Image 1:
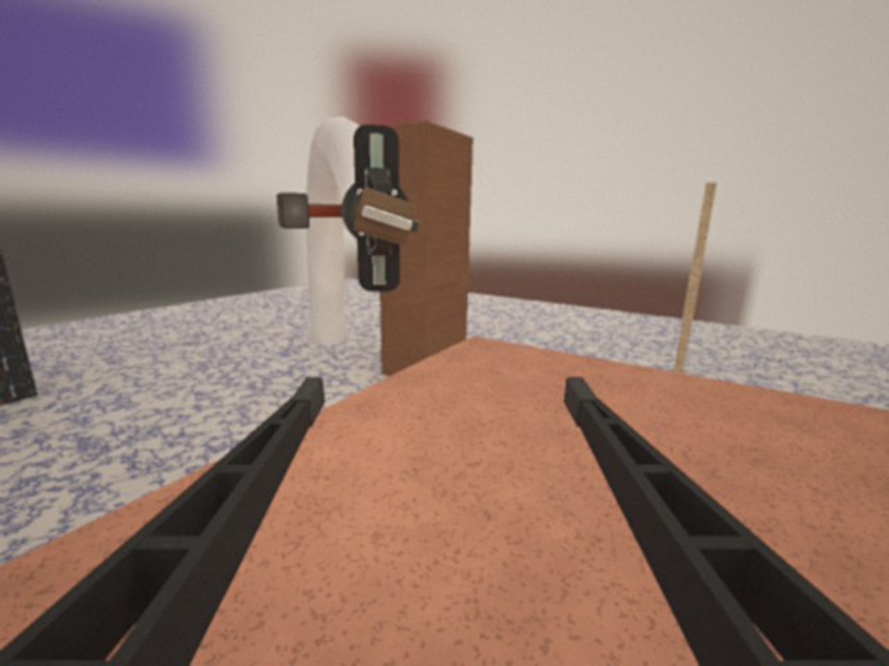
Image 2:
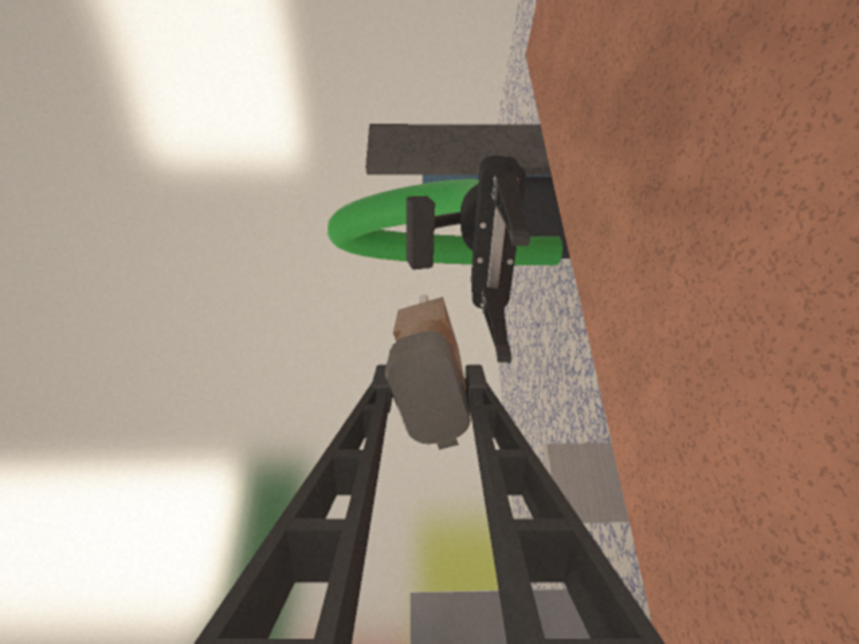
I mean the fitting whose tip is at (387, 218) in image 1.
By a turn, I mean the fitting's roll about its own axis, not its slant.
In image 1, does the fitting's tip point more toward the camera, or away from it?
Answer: toward
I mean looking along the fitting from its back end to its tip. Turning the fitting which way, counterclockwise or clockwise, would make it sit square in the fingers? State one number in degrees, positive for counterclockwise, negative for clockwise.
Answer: -17
